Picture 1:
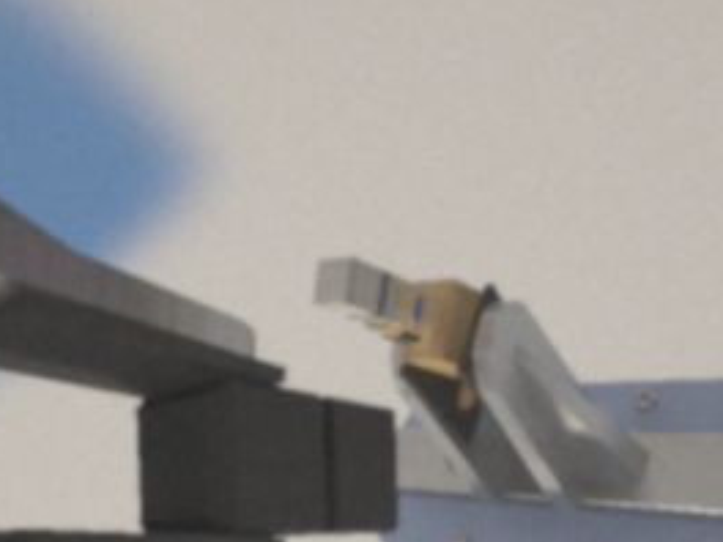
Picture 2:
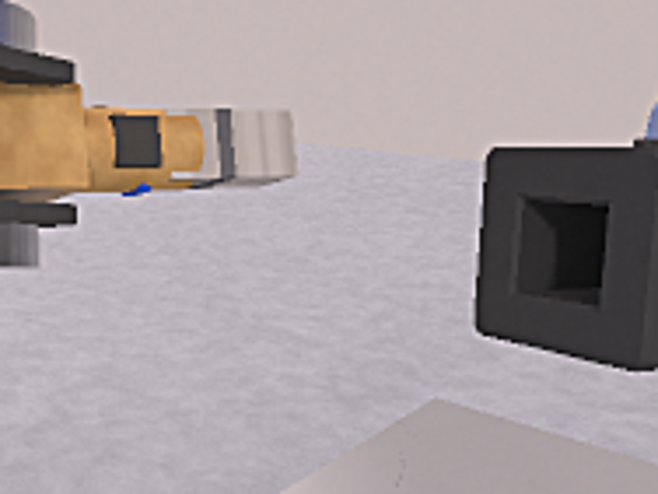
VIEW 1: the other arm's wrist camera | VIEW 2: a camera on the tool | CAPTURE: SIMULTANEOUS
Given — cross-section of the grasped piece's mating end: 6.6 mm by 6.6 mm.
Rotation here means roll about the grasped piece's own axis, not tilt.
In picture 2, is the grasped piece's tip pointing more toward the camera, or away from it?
away

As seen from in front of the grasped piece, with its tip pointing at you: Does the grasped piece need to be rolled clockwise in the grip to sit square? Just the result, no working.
no

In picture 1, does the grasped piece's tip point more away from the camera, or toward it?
toward
